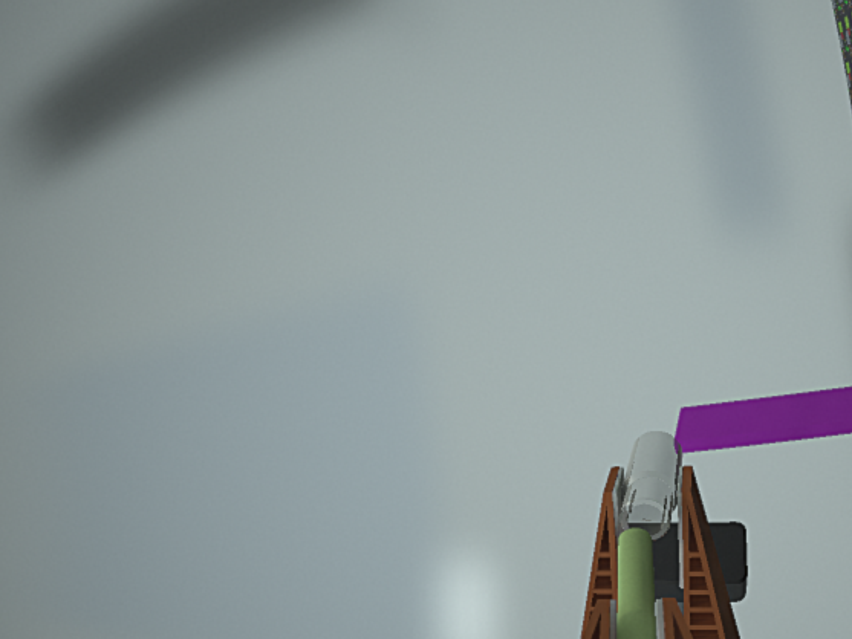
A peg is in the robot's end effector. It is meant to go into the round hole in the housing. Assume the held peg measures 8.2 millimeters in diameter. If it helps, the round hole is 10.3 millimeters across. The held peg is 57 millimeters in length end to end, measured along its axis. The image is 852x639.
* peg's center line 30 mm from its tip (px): (637, 634)

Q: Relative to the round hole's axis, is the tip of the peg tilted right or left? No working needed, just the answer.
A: left
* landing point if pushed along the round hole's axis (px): (642, 503)
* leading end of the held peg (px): (635, 540)
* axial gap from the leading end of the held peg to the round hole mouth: 19.0 mm
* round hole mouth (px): (645, 520)

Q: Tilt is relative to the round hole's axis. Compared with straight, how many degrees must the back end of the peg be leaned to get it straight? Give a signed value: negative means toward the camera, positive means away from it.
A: -9°

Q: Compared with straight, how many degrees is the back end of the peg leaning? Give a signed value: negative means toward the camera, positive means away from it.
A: +9°

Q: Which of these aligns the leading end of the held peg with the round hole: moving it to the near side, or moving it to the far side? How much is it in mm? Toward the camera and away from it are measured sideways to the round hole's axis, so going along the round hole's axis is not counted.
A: far side, 5.2 mm

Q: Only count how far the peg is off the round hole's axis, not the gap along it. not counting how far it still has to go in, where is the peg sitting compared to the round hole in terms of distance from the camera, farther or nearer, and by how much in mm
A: nearer, 5.2 mm
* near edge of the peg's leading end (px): (637, 528)
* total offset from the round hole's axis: 5.4 mm
